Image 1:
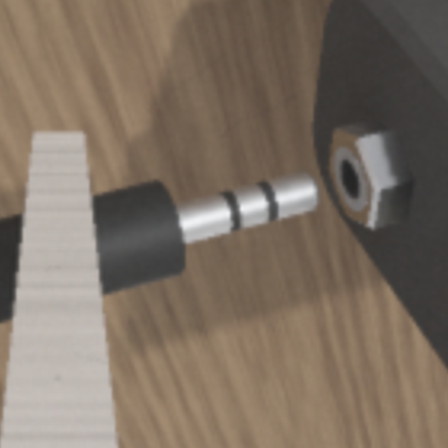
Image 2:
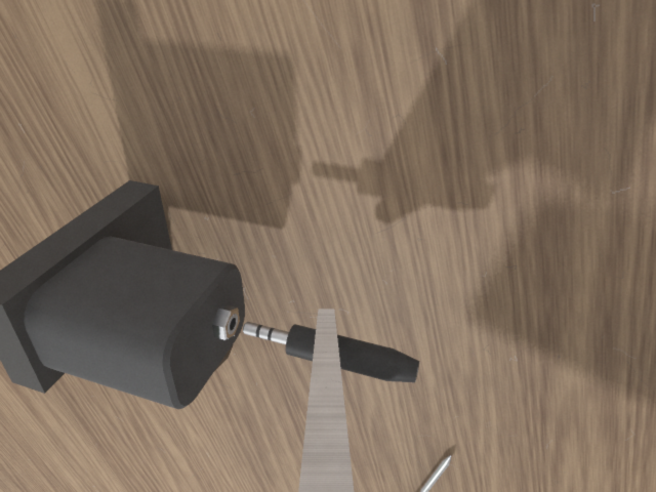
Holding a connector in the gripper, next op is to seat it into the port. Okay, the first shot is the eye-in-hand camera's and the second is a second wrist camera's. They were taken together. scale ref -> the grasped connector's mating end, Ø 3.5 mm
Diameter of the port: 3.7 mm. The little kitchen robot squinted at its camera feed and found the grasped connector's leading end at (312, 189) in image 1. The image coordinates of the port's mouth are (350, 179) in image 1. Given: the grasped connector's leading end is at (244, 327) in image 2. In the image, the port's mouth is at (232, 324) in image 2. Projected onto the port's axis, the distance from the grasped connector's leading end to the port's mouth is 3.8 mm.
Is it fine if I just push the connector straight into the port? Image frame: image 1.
Yes. It's lined up and straight, so guide it straight in.
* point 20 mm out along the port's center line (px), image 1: (143, 233)
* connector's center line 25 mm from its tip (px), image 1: (46, 258)
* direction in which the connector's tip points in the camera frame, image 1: [0.94, -0.19, 0.27]
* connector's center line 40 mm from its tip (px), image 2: (385, 363)
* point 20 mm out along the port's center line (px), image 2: (299, 341)
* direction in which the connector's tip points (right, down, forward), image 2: [-0.94, -0.19, 0.27]
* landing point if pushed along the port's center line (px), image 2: (232, 324)
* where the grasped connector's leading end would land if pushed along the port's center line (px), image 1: (350, 179)
